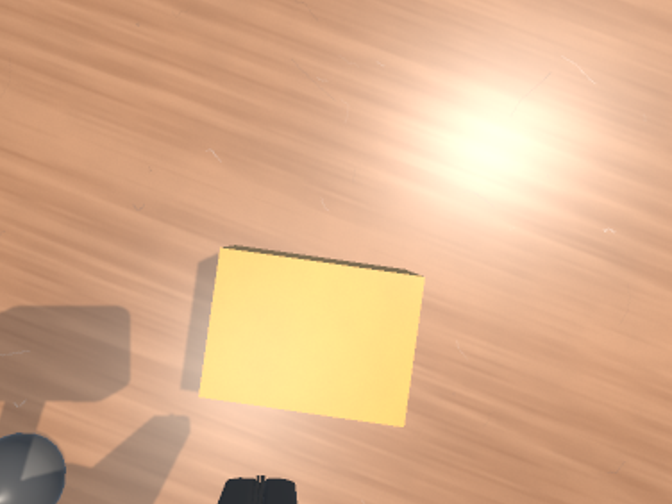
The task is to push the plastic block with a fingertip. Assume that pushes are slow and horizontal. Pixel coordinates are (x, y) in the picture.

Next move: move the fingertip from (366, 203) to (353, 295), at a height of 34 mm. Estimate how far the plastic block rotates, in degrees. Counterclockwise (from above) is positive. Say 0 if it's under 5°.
-10
